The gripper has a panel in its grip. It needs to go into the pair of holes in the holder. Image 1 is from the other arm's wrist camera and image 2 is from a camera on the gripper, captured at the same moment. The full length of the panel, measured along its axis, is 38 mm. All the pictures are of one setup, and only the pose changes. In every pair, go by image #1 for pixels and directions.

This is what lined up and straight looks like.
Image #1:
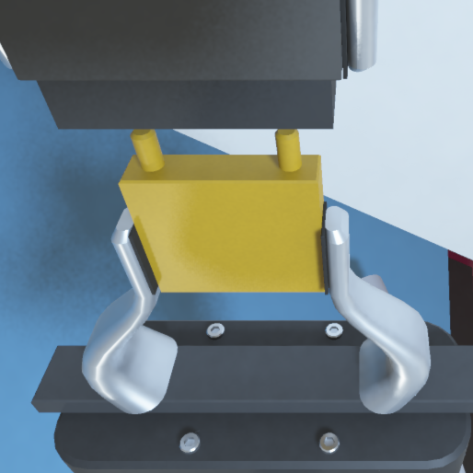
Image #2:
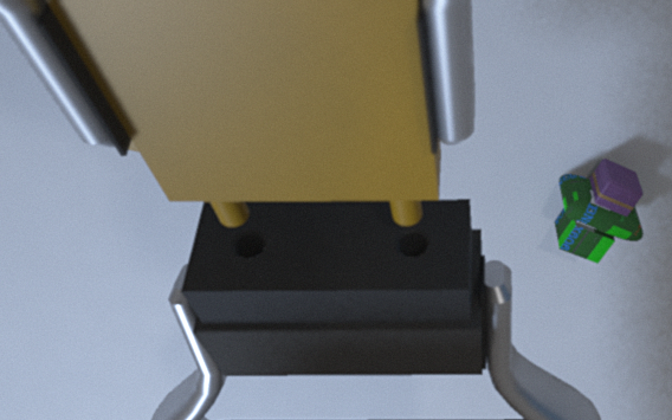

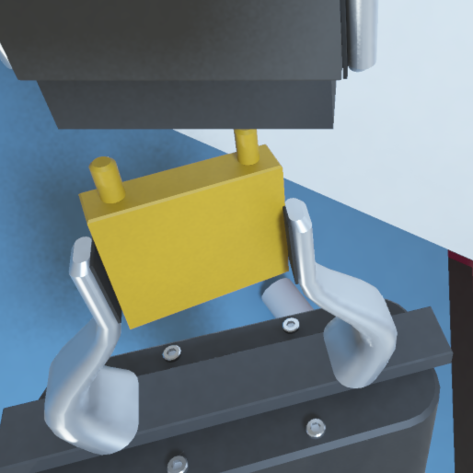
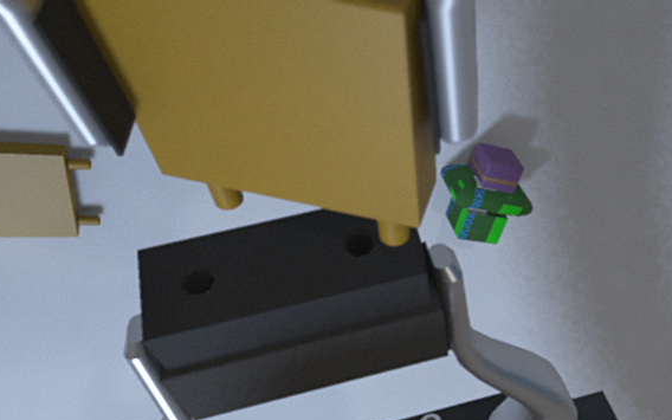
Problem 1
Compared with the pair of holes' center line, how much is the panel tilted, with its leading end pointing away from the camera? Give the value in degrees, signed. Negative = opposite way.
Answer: -1

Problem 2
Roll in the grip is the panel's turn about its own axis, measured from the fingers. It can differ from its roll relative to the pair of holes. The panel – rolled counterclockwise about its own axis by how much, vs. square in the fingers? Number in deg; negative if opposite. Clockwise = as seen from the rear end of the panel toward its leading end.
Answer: -13
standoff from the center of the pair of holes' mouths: 8 mm

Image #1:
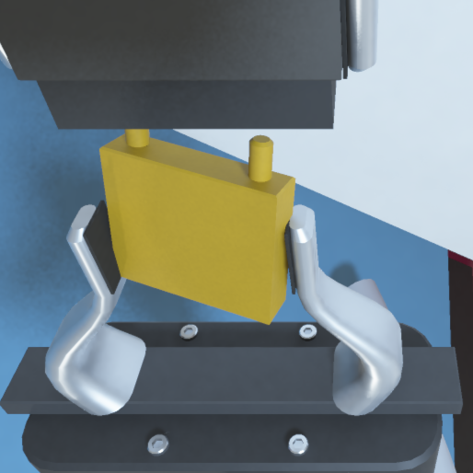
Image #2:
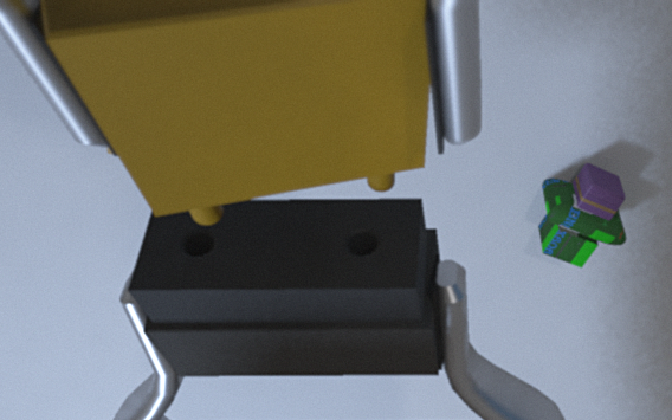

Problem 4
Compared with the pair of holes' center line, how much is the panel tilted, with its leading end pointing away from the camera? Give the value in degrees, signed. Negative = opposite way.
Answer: 7

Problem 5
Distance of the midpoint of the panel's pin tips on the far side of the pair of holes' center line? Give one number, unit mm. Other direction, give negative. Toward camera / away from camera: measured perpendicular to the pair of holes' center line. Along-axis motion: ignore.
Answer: 4

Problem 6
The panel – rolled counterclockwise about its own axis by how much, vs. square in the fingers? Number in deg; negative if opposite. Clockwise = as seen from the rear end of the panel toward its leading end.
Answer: 17
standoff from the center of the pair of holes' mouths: 6 mm

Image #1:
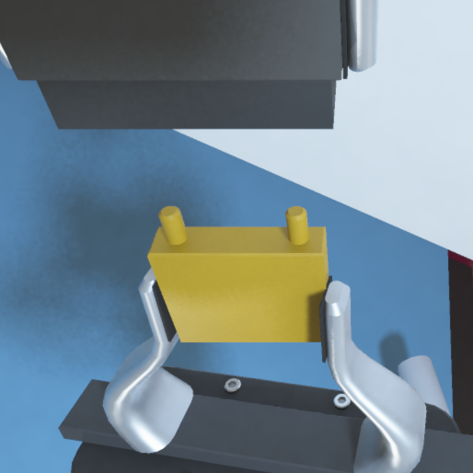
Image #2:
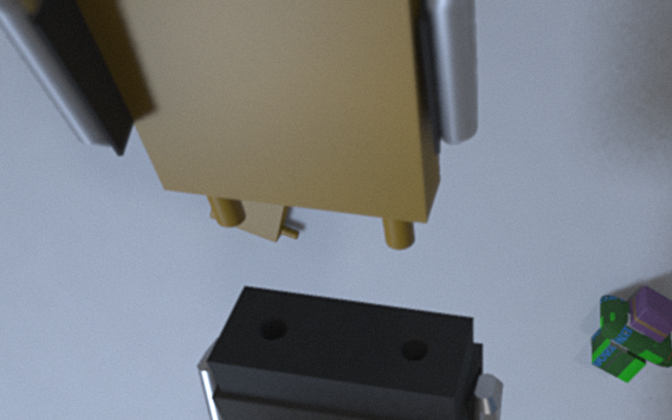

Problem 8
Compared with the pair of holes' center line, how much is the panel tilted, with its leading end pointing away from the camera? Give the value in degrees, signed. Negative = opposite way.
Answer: 0

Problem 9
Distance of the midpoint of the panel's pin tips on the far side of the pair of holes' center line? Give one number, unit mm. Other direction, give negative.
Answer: 0

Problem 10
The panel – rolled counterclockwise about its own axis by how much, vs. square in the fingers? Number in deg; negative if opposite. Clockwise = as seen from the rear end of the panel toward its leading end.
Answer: -9
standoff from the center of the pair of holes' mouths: 24 mm
